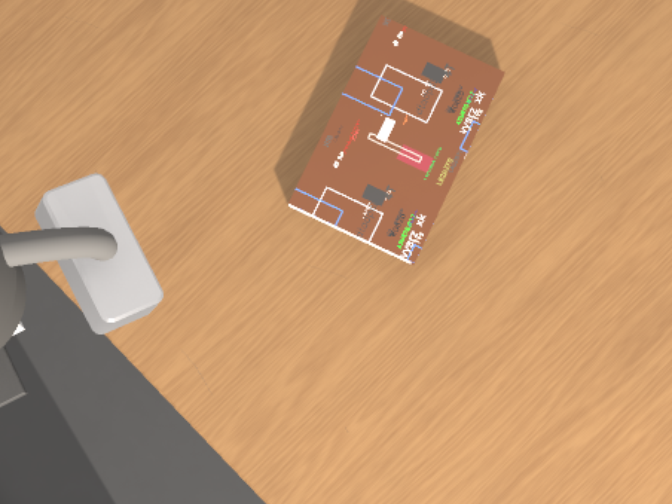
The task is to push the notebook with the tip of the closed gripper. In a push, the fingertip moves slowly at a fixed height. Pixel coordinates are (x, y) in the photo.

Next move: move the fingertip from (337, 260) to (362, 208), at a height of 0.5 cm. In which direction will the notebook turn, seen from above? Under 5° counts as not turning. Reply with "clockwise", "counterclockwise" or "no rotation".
no rotation
